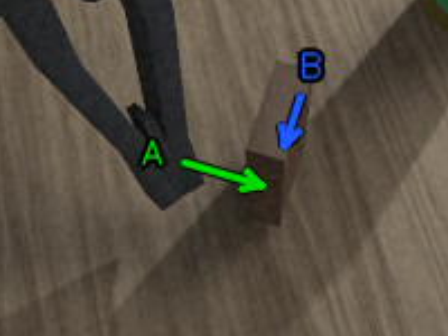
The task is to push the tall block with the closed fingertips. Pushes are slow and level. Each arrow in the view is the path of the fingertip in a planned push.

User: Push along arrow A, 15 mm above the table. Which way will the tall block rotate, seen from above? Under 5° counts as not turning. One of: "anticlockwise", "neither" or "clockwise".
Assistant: anticlockwise
